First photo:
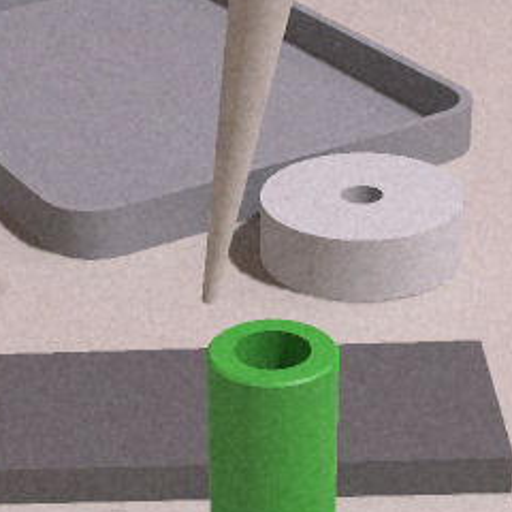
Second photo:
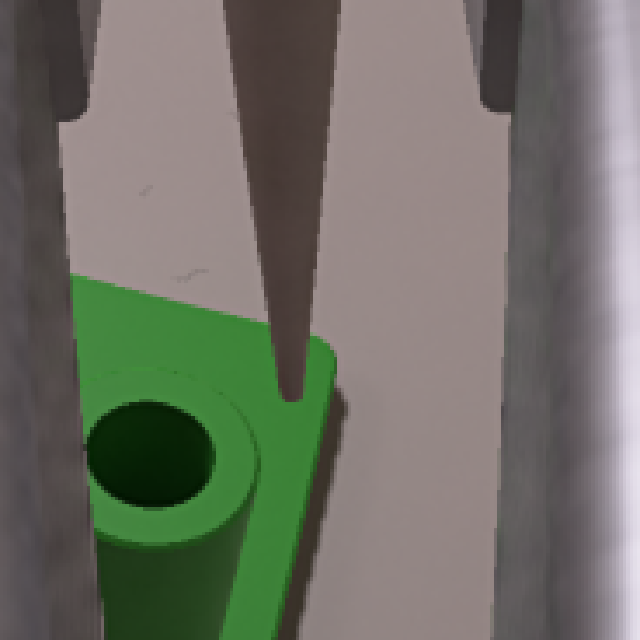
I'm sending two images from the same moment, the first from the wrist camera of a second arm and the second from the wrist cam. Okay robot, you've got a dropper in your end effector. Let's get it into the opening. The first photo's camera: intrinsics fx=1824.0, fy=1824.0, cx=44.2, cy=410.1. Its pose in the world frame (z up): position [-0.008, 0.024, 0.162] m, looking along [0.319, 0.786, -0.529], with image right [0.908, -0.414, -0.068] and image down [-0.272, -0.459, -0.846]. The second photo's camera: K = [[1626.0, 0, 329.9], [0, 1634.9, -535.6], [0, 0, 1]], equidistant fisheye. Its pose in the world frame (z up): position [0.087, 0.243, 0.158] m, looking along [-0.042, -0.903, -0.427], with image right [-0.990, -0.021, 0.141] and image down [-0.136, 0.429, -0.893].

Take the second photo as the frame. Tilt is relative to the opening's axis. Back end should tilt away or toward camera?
toward
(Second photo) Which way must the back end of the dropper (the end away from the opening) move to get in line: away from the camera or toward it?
Toward it
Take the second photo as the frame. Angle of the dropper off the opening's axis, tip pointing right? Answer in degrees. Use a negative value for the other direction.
9
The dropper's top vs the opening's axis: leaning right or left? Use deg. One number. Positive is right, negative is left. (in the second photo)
-9
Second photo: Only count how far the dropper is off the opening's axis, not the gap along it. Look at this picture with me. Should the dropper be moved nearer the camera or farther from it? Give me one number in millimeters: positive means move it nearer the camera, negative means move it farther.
+1.5 mm
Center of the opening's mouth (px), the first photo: [272, 349]
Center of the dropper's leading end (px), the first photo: [208, 300]
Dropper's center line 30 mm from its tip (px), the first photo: [251, 49]
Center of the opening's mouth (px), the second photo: [150, 453]
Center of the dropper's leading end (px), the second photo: [291, 393]
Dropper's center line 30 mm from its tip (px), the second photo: [283, 63]
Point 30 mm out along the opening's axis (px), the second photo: [184, 200]
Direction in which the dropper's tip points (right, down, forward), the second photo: [0.00, 0.94, 0.35]
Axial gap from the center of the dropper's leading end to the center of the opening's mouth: 9.3 mm
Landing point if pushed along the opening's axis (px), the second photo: [274, 459]
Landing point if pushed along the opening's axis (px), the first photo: [210, 372]
